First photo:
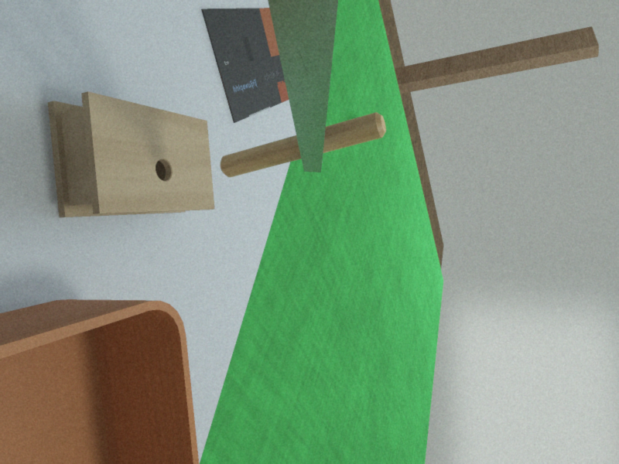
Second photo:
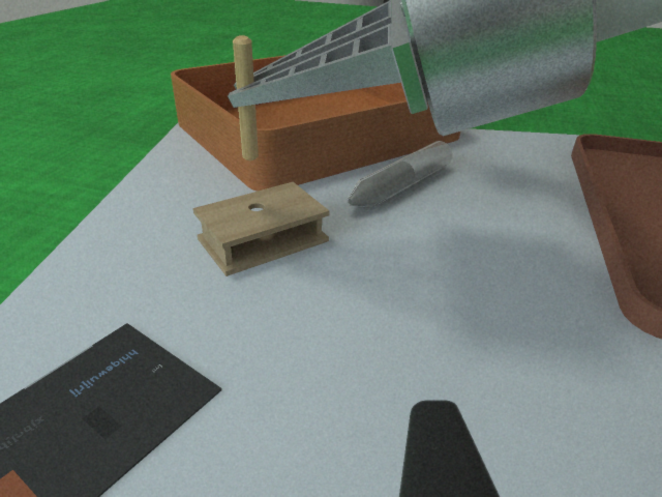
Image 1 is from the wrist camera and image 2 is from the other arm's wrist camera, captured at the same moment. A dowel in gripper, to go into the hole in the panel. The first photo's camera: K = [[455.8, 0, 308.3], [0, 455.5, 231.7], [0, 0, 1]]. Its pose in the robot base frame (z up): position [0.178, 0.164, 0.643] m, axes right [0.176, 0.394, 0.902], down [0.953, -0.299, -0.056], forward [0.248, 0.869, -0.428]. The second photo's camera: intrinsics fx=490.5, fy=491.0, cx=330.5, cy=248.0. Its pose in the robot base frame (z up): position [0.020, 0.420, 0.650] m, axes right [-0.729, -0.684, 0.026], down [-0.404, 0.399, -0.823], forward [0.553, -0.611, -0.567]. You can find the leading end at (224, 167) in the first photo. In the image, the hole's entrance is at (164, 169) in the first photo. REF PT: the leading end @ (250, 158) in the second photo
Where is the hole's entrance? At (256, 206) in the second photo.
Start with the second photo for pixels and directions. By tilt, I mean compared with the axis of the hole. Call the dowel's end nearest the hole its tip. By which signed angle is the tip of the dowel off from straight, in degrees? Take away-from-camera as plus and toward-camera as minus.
+7°

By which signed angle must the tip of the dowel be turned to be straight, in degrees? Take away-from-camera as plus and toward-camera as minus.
-7°

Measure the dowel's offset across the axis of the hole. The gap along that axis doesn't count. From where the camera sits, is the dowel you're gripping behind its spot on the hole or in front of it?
Behind

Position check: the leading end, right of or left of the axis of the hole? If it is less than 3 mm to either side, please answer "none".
none

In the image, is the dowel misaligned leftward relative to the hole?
Yes
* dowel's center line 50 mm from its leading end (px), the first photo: (369, 127)
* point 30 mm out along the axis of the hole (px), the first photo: (234, 159)
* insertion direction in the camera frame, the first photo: [-0.90, 0.06, 0.43]
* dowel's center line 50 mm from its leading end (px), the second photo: (242, 48)
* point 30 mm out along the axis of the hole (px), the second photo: (252, 149)
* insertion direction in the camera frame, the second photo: [-0.03, 0.82, 0.57]
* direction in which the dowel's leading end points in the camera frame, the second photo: [-0.05, 0.74, 0.67]
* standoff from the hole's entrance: 0.0252 m
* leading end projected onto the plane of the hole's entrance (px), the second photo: (253, 205)
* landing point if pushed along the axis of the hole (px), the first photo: (165, 175)
